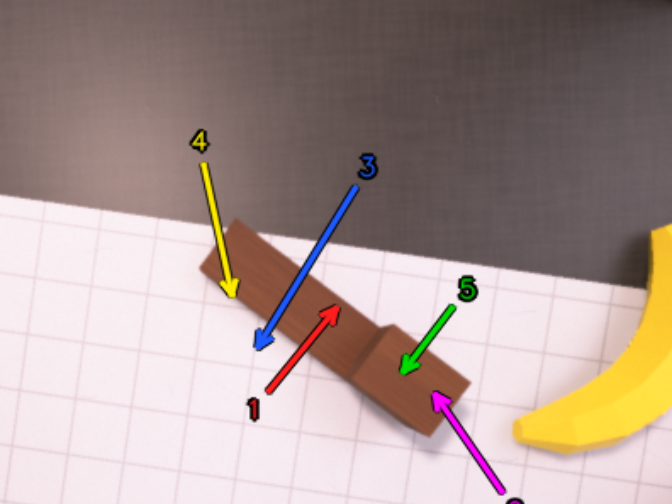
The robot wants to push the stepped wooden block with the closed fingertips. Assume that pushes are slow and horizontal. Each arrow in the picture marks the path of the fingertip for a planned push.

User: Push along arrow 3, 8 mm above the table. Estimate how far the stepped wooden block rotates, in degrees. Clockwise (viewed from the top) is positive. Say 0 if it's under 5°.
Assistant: -44

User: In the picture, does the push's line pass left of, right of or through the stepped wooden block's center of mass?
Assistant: Left of it

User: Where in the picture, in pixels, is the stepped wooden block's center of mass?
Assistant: (355, 347)

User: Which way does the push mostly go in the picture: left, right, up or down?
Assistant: down

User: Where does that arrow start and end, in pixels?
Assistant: From (355, 187) to (258, 346)
